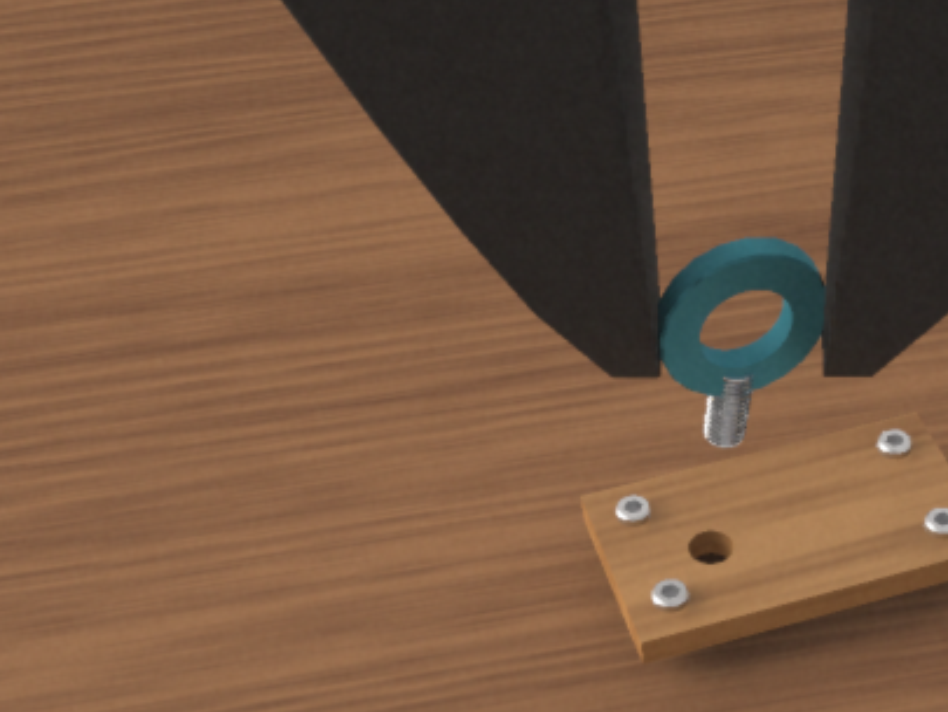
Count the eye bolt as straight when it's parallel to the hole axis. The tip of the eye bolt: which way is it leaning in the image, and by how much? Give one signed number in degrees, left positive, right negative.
6.9°
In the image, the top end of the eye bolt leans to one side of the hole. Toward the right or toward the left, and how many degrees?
Toward the right, 6.9°
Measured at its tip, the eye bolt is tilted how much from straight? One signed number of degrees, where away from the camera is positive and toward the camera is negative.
+2.5°
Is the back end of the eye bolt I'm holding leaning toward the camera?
Yes.
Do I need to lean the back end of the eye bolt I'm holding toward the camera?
No.
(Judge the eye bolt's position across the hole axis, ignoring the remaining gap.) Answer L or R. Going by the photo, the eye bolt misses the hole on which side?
R
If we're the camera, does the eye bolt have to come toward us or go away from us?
toward us
